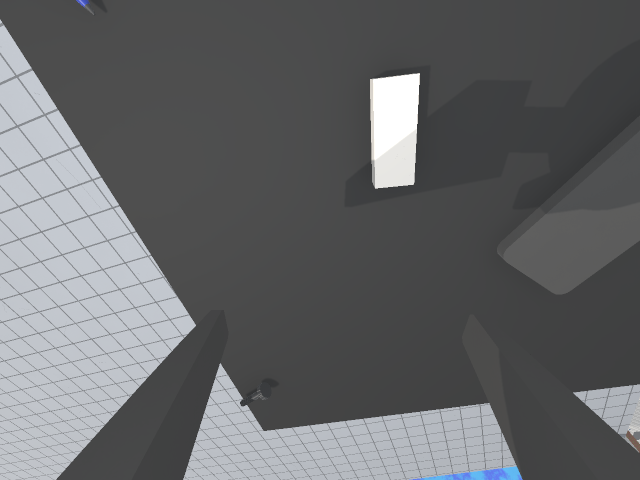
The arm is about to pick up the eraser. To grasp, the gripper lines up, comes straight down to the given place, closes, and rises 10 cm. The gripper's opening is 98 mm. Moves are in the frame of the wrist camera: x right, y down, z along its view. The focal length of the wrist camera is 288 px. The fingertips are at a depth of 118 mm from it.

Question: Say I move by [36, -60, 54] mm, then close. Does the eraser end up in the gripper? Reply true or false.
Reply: false

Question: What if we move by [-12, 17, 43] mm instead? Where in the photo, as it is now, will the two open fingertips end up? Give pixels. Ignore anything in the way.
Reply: [230, 329] and [405, 332]

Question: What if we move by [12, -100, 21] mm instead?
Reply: [264, 102] and [467, 105]

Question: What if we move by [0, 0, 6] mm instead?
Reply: [230, 317] and [458, 321]

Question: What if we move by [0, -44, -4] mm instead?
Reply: [222, 212] and [471, 216]
